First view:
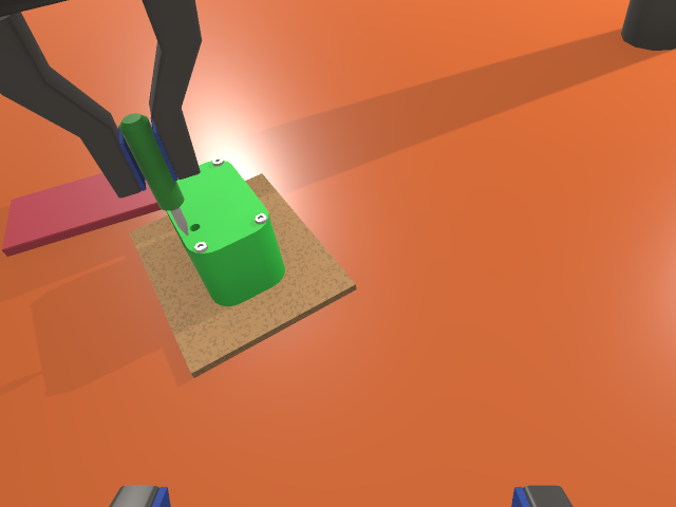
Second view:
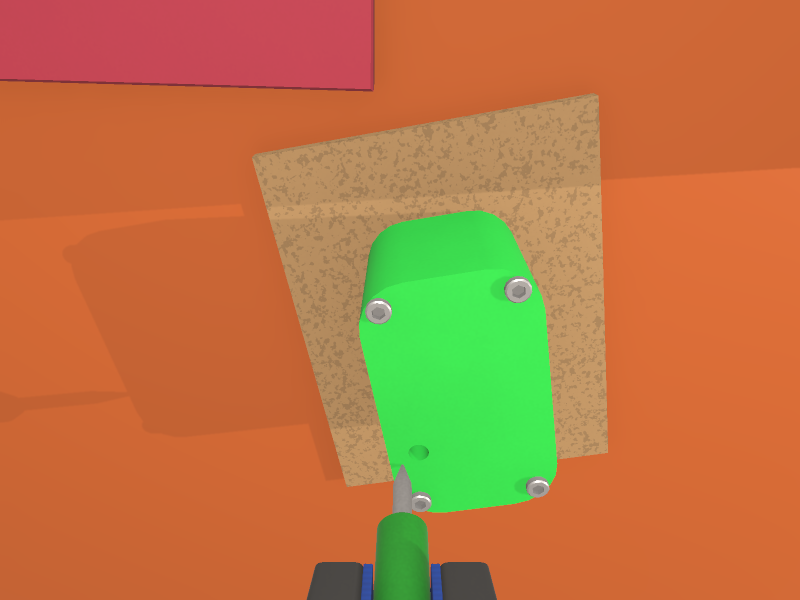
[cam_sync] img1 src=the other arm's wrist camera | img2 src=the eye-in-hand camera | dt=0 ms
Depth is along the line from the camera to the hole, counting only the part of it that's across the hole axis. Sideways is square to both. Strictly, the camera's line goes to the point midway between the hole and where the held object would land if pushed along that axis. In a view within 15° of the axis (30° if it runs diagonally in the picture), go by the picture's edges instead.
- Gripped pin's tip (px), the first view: (187, 235)
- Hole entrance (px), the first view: (194, 227)
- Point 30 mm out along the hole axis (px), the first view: (171, 177)
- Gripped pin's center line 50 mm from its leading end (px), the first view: (144, 145)
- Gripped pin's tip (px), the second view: (402, 465)
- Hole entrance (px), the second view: (418, 452)
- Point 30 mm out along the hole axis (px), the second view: (422, 554)
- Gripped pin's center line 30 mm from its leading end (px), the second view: (402, 568)
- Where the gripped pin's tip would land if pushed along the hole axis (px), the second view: (402, 464)
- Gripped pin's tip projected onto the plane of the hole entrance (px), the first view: (187, 235)
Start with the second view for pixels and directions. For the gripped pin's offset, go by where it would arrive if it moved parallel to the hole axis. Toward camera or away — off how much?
3.8 mm away from the camera.
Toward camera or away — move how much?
3.8 mm toward the camera.
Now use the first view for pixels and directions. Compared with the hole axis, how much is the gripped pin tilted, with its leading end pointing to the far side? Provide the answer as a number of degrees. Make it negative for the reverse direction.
0
